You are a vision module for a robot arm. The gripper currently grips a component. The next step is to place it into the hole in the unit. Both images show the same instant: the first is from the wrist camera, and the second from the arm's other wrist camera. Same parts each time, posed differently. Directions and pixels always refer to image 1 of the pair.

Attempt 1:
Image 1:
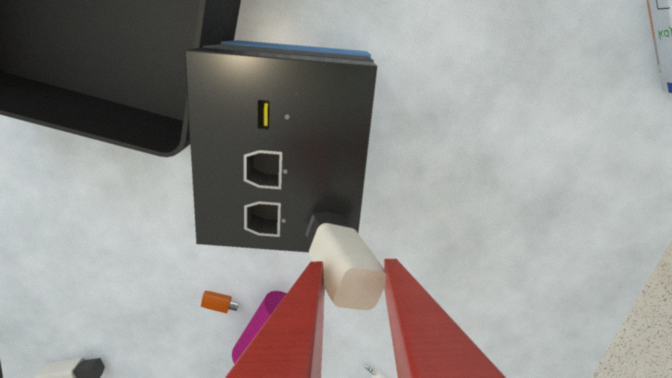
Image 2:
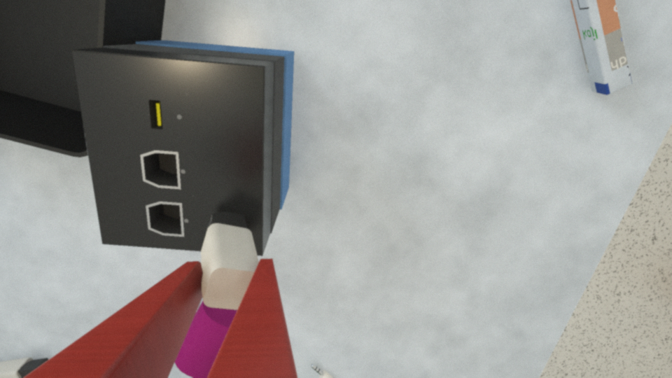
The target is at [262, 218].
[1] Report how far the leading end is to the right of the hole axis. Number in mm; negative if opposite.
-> +28.7

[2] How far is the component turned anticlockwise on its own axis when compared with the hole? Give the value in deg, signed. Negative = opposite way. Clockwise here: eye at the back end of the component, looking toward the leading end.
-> -16

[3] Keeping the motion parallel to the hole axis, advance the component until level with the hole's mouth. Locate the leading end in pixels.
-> [323, 223]

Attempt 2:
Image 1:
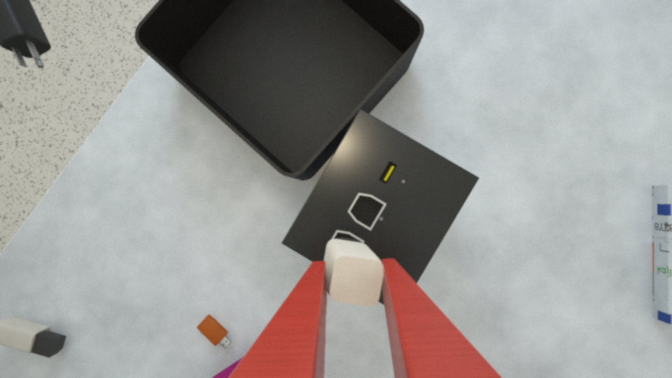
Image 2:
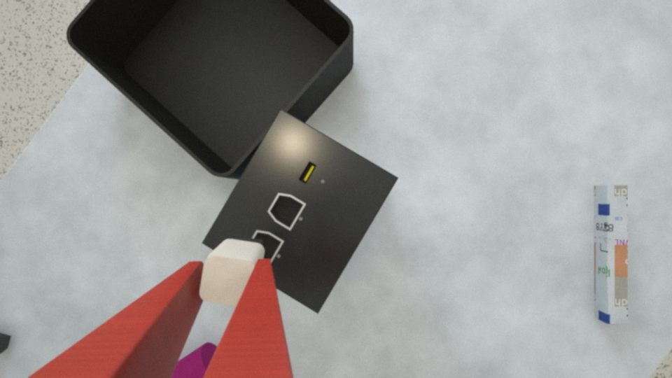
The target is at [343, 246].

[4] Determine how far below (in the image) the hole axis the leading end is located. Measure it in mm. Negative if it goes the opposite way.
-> -2.0

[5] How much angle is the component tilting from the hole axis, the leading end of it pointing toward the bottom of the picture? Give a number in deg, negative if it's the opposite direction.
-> -3

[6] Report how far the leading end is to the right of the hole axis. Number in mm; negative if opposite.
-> -0.4

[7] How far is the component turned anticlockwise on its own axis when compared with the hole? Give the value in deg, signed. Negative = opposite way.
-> +21

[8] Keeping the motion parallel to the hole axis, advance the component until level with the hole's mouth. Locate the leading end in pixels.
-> [343, 243]

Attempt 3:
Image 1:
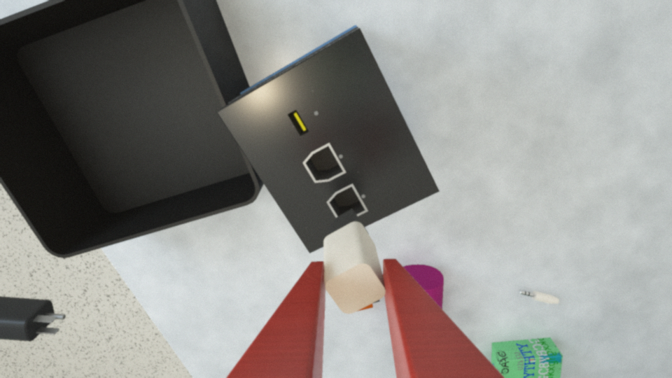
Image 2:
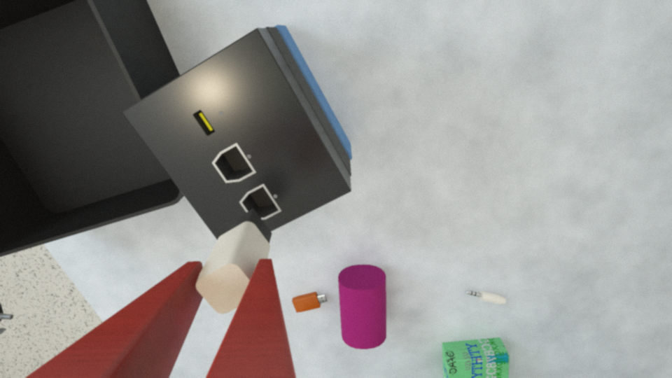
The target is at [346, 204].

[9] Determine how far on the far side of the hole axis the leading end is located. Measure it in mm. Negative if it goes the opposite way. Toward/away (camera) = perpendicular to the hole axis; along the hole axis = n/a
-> +1.7

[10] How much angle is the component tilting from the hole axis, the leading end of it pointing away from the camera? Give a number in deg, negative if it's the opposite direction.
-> +1

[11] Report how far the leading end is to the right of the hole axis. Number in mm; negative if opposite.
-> +0.2

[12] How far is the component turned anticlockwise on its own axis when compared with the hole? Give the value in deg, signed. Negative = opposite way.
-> +2

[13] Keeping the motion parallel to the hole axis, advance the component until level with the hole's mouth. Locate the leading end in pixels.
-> [346, 207]
